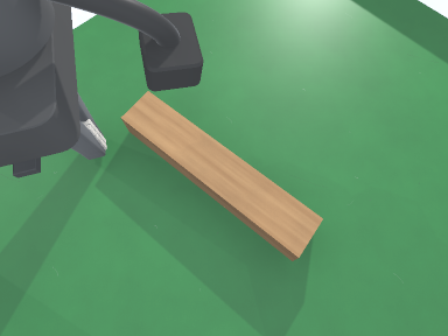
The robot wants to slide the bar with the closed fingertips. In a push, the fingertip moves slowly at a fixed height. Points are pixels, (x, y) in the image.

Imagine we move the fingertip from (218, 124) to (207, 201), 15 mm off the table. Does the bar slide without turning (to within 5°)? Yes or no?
No
